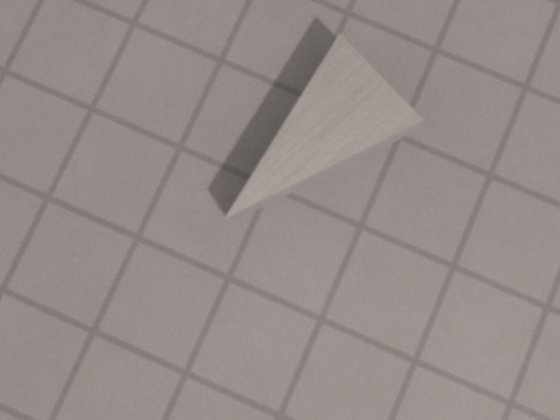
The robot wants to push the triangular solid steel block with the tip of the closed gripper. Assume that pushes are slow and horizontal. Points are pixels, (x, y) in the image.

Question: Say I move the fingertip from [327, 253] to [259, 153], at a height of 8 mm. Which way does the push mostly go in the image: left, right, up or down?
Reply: up

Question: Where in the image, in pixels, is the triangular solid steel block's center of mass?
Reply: [329, 128]

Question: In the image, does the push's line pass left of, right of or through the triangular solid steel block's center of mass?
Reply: Left of it

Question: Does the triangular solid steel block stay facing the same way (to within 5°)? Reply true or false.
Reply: false
